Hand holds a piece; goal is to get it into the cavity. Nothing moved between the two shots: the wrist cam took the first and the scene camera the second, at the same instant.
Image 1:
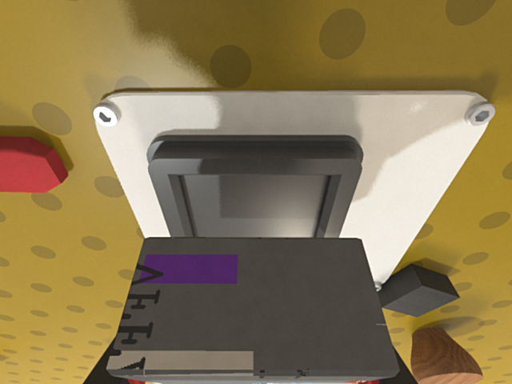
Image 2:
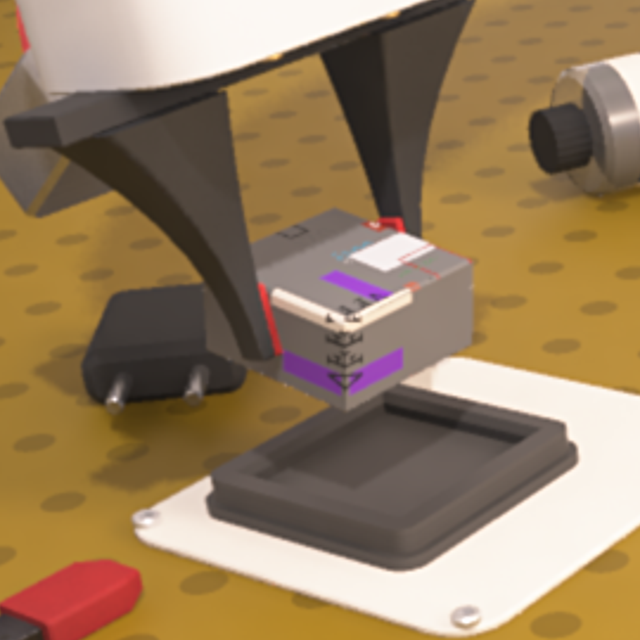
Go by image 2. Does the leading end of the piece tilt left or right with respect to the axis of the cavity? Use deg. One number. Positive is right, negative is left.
-7
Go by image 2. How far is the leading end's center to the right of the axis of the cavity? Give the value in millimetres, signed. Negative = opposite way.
-7.4
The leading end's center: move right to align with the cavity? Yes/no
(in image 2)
Yes
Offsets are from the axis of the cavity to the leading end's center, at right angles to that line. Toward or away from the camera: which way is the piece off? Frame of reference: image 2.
Away from the camera
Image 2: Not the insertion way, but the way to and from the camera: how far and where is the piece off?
6.9 mm too far from the camera
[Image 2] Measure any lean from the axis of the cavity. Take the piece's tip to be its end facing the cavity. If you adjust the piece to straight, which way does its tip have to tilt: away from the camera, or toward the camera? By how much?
Toward the camera, 6 degrees
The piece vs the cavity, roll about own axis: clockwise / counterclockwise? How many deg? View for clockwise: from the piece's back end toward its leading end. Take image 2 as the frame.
1 degree clockwise
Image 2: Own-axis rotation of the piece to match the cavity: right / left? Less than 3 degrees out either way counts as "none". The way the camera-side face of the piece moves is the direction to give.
none
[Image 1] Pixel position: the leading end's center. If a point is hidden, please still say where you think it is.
(252, 275)
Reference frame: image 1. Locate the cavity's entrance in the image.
(254, 229)
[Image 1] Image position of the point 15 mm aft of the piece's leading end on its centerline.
(252, 345)
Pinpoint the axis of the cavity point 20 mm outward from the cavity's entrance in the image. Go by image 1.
(254, 285)
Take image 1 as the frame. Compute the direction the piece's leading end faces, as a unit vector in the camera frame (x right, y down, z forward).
[0.00, -0.77, 0.63]
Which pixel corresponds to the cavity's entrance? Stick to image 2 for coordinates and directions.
(390, 449)
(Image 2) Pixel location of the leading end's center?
(341, 349)
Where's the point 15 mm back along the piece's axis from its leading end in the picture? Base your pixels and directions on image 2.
(339, 287)
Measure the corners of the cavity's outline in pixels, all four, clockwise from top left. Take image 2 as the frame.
(248, 469), (382, 394), (530, 430), (399, 511)
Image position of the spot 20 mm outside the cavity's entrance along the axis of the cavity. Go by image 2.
(378, 367)
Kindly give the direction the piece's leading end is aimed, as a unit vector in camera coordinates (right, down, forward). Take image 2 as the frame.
[-0.07, 0.85, 0.53]
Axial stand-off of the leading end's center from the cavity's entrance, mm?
22.5 mm
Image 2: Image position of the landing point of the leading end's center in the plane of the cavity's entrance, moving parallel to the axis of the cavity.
(355, 441)
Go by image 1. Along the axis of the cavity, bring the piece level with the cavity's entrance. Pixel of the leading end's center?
(252, 209)
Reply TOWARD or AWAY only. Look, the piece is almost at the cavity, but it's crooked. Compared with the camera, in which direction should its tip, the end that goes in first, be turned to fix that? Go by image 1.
AWAY
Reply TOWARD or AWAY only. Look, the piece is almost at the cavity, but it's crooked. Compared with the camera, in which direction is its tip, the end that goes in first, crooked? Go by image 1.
TOWARD
